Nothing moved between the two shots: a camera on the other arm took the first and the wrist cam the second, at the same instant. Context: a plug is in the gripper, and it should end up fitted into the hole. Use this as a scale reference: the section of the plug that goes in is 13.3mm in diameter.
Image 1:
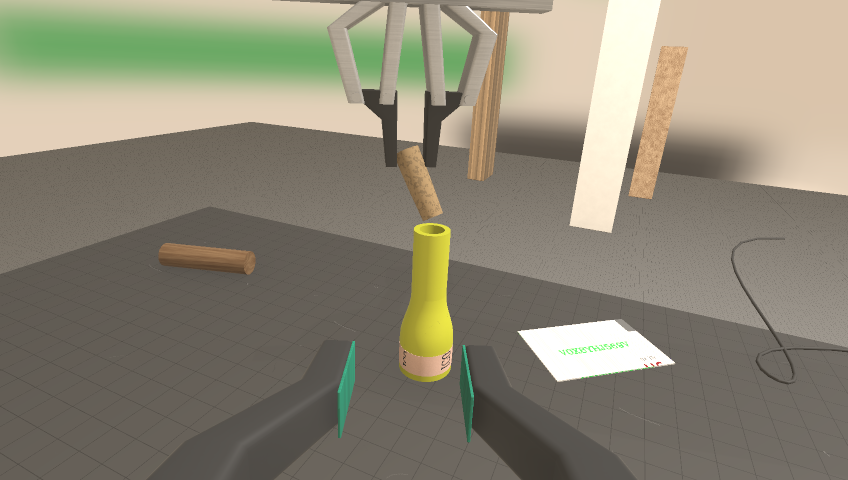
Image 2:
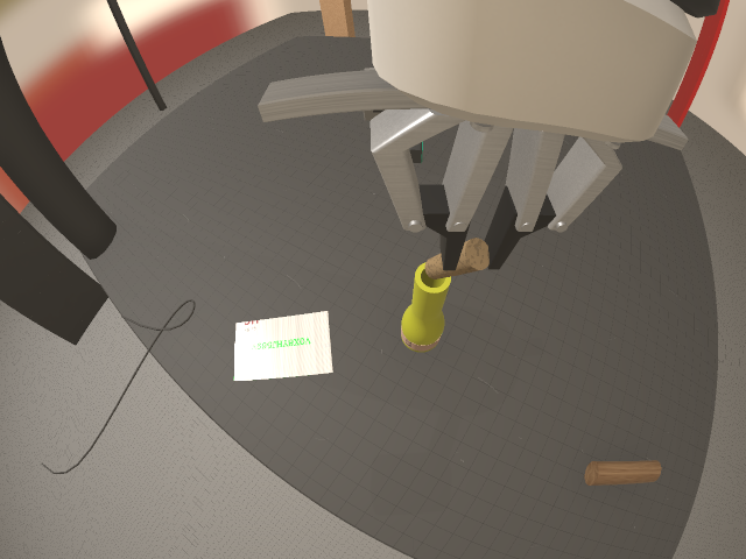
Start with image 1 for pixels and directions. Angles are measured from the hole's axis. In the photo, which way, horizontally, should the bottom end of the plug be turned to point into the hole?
Left
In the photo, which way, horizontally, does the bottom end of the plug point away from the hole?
Right
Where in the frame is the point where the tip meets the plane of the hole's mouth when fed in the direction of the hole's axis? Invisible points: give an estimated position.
[432, 229]
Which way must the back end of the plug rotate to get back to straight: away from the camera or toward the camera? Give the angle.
Toward the camera, 18.8°
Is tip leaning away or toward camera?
toward
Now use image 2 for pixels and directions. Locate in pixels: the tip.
[434, 268]
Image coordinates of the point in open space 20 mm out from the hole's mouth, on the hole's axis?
[437, 256]
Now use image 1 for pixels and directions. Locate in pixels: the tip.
[433, 217]
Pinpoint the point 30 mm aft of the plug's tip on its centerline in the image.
[411, 165]
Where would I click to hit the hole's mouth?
[432, 229]
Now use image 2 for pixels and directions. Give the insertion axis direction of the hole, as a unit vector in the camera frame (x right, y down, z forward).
[0.10, 0.50, 0.86]
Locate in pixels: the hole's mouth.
[433, 276]
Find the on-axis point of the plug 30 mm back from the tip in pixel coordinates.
[467, 257]
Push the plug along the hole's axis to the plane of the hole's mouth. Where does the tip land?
[433, 275]
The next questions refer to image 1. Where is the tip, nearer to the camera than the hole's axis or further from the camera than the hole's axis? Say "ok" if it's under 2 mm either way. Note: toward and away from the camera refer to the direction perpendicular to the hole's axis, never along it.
ok
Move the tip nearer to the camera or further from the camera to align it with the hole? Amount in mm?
Further, 0.7 mm
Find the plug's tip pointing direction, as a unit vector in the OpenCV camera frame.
[0.38, 0.92, 0.04]
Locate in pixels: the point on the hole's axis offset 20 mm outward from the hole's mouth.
[434, 194]
